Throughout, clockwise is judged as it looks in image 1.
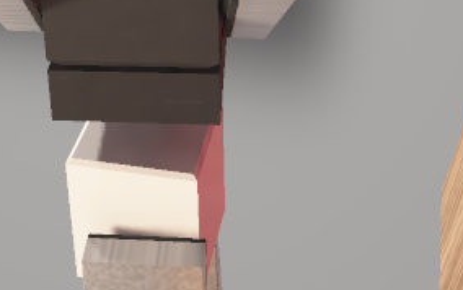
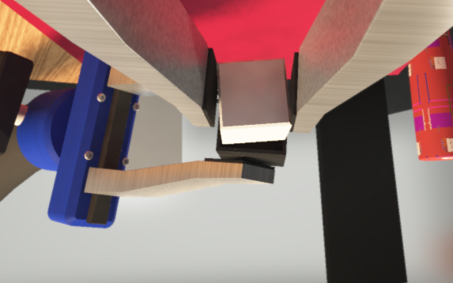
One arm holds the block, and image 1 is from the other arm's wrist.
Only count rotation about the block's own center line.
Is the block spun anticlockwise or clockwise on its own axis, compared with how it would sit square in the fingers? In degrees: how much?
clockwise, 8°
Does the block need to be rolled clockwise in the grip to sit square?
no
